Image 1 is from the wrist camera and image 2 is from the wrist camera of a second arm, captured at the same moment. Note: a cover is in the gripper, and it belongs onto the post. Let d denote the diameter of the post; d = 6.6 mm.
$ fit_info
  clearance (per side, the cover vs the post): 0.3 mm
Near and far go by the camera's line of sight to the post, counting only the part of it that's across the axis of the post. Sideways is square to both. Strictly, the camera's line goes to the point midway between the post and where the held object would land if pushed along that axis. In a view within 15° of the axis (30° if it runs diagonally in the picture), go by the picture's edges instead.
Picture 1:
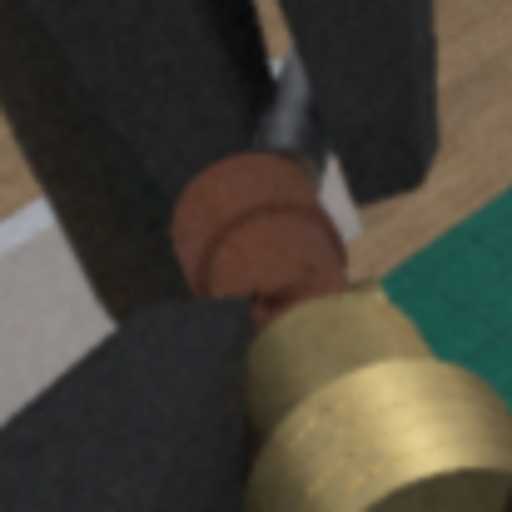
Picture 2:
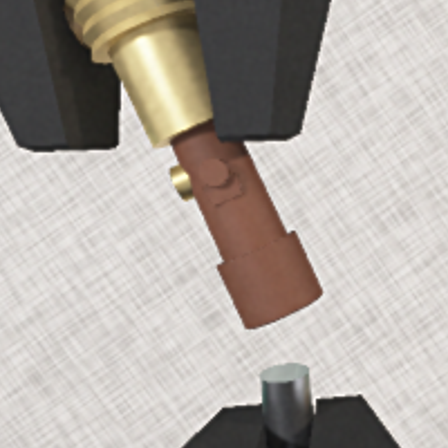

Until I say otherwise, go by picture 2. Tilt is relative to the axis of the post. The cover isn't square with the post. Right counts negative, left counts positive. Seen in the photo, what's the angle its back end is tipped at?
18°
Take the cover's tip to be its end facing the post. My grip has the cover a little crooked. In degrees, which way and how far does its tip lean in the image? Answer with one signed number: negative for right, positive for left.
-18°
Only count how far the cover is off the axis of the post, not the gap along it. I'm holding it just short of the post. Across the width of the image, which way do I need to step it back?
To the left.
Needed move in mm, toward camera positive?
-1.5 mm
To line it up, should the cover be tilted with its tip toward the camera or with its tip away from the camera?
Tilt it 9° with its tip away from the camera.
